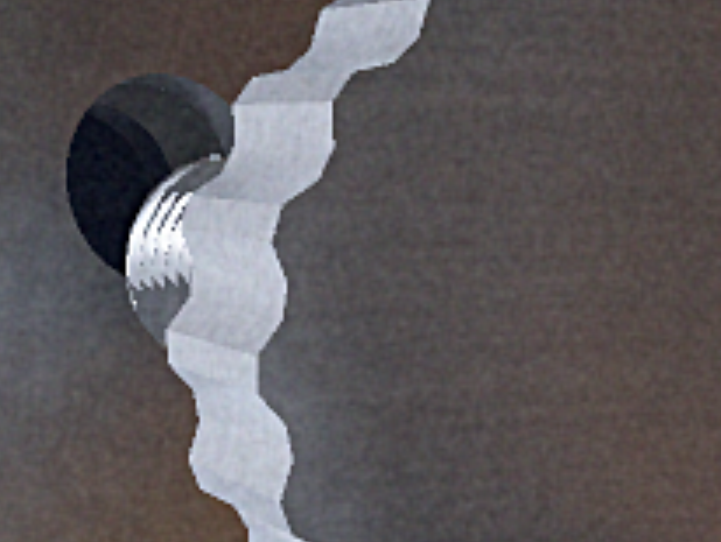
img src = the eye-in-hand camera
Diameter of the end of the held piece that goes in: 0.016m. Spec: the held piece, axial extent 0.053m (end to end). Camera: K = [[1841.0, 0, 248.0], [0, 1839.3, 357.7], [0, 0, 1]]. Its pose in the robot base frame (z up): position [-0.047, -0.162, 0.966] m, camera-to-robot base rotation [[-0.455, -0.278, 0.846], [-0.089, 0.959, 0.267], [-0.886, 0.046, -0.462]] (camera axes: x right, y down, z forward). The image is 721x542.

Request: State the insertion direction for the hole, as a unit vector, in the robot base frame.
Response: [0.96, 0.29, 0.00]
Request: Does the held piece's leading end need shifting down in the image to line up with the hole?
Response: No
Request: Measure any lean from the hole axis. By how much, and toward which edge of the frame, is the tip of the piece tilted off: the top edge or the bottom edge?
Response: 6° toward the top edge
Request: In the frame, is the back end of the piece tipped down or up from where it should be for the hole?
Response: down
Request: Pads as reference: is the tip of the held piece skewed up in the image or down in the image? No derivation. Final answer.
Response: Up
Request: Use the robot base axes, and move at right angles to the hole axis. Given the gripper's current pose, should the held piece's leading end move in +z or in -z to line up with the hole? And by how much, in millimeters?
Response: 0.1 mm -z
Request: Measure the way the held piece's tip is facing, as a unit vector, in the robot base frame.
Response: [0.98, 0.17, -0.09]
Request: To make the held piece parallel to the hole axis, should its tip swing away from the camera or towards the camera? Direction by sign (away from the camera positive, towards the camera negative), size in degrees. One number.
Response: -6
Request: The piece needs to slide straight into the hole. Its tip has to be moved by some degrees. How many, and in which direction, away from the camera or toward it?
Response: 6 degrees, toward the camera.
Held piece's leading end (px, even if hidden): (223, 262)
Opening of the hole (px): (165, 180)
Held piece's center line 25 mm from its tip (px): (373, 291)
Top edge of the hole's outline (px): (145, 74)
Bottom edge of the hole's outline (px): (185, 285)
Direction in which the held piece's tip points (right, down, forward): [-0.38, -0.12, 0.92]
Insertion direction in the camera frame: [-0.46, 0.01, 0.89]
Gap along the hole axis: 9.5 mm
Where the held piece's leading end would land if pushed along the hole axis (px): (168, 270)
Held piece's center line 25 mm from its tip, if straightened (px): (405, 238)
